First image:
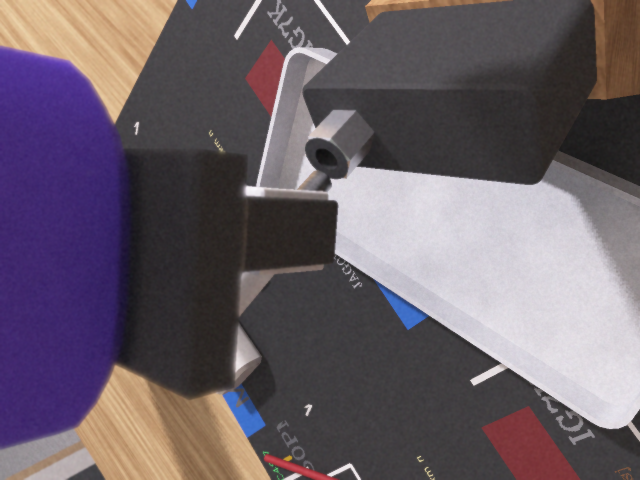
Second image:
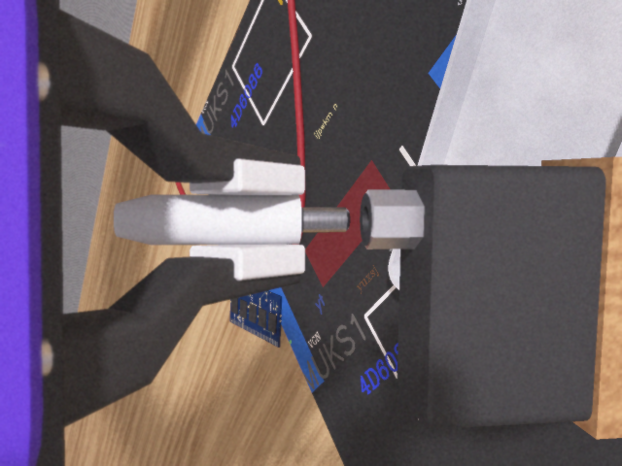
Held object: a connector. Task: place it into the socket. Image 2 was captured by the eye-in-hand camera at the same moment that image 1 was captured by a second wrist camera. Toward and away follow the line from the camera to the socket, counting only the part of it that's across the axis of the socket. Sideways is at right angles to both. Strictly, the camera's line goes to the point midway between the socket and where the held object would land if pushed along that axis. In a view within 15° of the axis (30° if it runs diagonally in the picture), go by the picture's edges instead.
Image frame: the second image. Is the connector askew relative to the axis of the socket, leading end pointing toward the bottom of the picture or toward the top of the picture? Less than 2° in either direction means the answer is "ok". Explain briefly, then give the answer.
Leading end at [348, 219]
30 mm back along its center line: [209, 219]
If it were straight, that would be at [209, 219]
The difference has a component of 0.0 px toward the bottom of the picture
At about 4.71 px/mm, that's 0.0 / 4.71 = 0.0 mm
Its back end leans asin(0.0 / 30) = 0° that way
Answer: ok
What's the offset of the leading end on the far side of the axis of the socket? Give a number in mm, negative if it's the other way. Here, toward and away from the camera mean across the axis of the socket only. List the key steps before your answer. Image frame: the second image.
The second image: leading end at [348, 219], socket at [365, 219]
The first image: leading end at [323, 178], socket at [326, 158]
Let g be the gap along the axis, d the offset away from the second image's camera, and s the offset downward in the second image
s ≈ 0.0 mm
In the second image it looks 3.8 mm out along the axis: 0.97 g + 0.23 d = 3.8
In the first image it looks 2.4 mm across the axis (right is positive): 0.82 d + 0.57 s = 2.4
Solving: g = 3.2 mm, d = 2.9 mm
Answer: 2.9
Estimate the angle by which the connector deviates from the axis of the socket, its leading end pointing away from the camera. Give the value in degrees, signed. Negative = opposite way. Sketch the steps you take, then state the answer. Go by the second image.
If it were straight, the connector would be seen about 79° from end-on
It's seen about 79° from end-on
Its back end leans 79 - 79 = 0°
Answer: 0
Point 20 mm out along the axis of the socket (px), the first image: [274, 216]
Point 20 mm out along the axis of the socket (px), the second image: [272, 219]
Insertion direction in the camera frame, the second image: [0.99, 0.00, 0.13]
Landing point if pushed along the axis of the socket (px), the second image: [362, 219]
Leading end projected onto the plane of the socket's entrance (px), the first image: [331, 169]
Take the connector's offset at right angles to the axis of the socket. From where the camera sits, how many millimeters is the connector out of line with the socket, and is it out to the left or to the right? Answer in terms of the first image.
2.4 mm, to the right
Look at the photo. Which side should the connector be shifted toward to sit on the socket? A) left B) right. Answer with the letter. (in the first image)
A
